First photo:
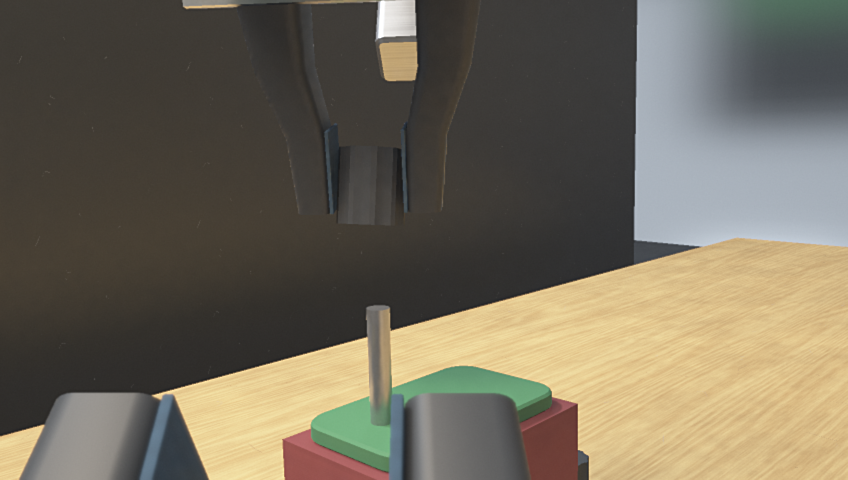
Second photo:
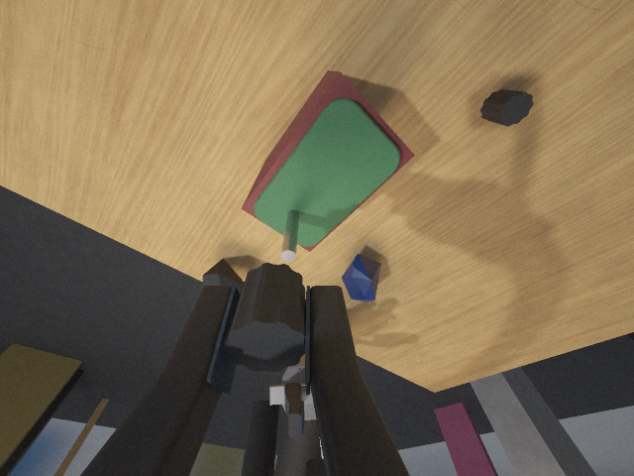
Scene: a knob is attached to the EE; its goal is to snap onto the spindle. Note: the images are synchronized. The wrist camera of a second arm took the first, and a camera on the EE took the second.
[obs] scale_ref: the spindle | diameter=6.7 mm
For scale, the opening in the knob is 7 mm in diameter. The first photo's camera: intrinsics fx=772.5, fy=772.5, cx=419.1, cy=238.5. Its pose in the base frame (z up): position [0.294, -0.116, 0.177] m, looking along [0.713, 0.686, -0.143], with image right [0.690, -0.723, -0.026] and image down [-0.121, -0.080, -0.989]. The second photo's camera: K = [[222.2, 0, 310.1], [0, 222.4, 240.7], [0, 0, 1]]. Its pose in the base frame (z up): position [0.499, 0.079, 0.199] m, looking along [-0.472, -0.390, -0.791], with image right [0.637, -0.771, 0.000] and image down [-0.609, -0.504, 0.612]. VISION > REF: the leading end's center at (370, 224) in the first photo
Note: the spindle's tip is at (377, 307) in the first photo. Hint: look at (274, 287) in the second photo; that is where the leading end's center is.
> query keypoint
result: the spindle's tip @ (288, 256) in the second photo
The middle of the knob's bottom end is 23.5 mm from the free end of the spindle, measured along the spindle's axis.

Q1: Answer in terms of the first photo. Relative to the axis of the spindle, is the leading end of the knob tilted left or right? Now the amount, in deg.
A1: left, 4.1°
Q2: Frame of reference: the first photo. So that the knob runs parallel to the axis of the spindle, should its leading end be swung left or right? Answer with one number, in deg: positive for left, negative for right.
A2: -4.1
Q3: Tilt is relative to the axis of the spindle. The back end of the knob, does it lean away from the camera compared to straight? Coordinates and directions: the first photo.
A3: Yes
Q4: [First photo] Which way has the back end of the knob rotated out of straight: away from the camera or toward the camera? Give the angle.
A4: Away from the camera, 6.7°
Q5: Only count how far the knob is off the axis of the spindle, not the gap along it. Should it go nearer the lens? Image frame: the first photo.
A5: Yes
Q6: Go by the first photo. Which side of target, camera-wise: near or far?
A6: Far.
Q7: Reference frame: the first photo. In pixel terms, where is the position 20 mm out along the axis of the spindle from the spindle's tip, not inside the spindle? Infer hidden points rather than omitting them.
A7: (375, 239)
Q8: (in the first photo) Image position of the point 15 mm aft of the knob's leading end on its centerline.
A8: (372, 173)
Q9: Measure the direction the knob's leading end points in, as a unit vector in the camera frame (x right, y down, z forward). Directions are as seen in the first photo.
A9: [-0.04, 1.00, 0.02]
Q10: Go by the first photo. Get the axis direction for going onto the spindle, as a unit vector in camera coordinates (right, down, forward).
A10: [0.03, 0.99, 0.14]
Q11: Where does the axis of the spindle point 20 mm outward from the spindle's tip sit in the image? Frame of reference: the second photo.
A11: (284, 292)
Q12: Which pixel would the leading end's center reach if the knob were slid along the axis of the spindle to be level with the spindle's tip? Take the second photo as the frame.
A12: (281, 243)
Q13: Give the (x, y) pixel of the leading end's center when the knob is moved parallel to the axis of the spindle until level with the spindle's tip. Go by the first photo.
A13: (373, 302)
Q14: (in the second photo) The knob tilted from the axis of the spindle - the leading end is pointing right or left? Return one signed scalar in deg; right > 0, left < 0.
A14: -1.9
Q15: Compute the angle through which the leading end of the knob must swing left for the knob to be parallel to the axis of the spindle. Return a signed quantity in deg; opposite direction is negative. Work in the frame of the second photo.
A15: -1.9
